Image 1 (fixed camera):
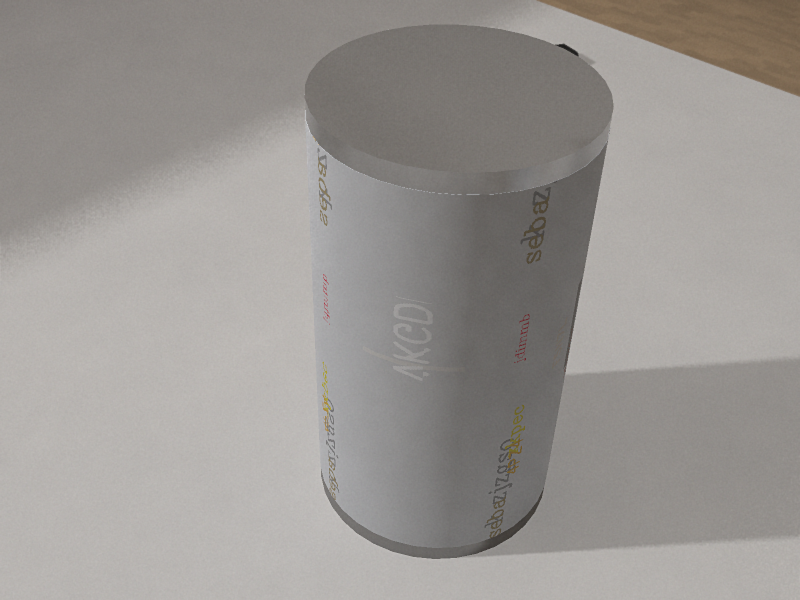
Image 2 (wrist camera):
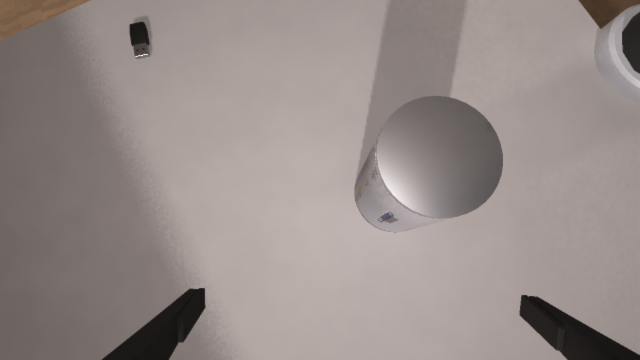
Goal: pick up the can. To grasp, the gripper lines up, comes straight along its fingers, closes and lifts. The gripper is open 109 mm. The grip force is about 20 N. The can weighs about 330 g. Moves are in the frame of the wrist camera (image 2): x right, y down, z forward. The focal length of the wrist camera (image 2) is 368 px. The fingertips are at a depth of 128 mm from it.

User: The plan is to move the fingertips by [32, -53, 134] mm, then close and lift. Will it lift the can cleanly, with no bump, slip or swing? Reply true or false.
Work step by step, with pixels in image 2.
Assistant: Open fingertips: [309, 162] and [462, 166]
Their height above the table: 53 mm
Way in: clear.
The fingers overlap it by 75 mm from their tips.
Width at the pads: 64 mm
Once gripped, the pads press on it about 5° from head-on.
Weight: about 330 g
Center of mass: [410, 178]
The pads can hold that.
Answer: true
